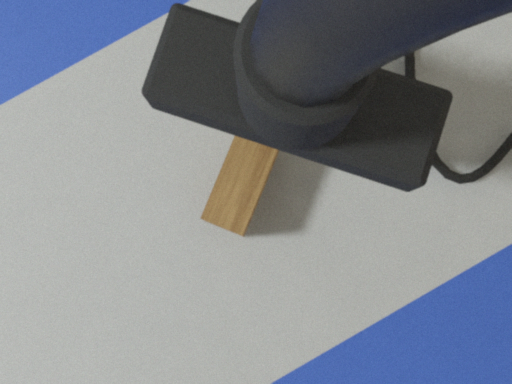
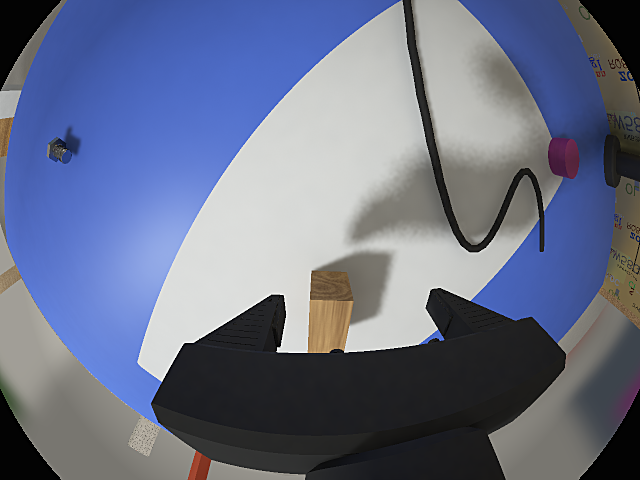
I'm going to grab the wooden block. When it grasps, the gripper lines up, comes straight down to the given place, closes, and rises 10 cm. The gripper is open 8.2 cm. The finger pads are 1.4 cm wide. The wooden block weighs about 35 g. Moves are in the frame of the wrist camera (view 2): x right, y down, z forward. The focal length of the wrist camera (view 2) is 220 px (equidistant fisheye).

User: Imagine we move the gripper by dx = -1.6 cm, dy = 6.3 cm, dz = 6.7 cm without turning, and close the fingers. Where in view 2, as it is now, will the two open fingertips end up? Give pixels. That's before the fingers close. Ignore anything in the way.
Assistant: [281, 347] and [371, 346]

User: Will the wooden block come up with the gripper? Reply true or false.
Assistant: false

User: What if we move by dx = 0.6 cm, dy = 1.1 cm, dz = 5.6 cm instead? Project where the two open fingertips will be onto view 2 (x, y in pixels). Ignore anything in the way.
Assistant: [303, 298] and [402, 294]

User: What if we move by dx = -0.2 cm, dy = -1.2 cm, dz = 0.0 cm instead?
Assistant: [281, 283] and [426, 279]

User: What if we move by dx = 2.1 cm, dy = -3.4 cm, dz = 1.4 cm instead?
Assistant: [323, 242] and [446, 240]

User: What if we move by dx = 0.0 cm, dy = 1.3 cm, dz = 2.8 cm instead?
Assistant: [292, 310] and [408, 306]

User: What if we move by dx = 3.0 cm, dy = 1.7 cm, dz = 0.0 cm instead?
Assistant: [340, 333] and [463, 319]

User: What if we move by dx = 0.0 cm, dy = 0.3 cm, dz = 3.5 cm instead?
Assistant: [293, 294] and [406, 290]

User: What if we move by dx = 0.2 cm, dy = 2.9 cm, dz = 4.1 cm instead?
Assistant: [298, 326] and [403, 321]
